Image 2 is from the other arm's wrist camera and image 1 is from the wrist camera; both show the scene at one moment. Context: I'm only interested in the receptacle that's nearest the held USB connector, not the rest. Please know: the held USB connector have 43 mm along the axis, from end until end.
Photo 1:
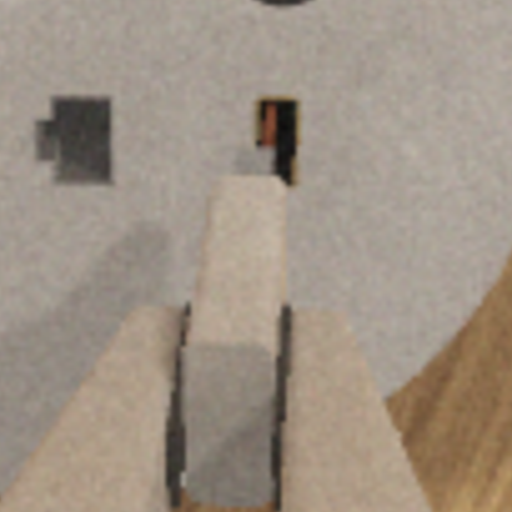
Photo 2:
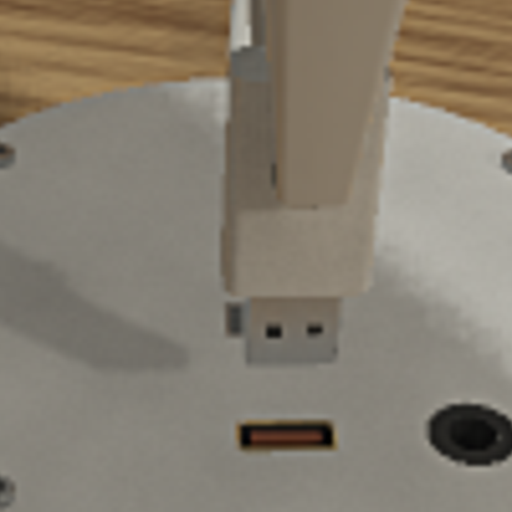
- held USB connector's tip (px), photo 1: x=254, y=190
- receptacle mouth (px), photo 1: x=276, y=143
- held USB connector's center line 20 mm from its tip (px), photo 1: x=244, y=285
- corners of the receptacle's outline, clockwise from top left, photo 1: x=258, y=100, x=297, y=100, x=293, y=185, x=255, y=185
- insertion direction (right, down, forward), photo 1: [-0.07, -0.39, 0.92]
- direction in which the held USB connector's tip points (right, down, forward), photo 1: [0.01, -0.39, 0.92]
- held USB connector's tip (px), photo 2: x=288, y=356
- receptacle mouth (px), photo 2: x=286, y=436
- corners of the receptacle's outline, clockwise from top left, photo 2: x=239, y=424, x=330, y=423, x=334, y=448, x=241, y=449
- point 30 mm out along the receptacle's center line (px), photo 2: x=302, y=257
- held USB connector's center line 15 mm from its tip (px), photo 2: x=296, y=260
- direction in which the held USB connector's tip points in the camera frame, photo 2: [-0.10, 0.77, 0.63]
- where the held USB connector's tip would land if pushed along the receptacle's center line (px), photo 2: x=283, y=421
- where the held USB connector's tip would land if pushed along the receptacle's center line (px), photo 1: x=252, y=144

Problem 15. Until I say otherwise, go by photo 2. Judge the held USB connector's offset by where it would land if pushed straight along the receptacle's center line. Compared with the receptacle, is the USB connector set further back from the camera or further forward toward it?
Further back

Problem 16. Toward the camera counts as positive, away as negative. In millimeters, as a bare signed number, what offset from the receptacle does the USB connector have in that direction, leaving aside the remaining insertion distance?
-3

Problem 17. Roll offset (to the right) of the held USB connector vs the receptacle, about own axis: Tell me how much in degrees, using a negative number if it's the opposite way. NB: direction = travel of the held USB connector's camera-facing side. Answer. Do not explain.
2

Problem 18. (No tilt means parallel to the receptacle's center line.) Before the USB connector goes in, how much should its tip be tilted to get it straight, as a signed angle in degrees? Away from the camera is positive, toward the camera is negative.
+5°

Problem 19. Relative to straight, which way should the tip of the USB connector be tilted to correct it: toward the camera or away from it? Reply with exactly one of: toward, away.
away

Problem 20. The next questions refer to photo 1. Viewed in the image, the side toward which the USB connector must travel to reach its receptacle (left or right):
Right

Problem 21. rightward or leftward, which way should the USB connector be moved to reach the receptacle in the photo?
rightward
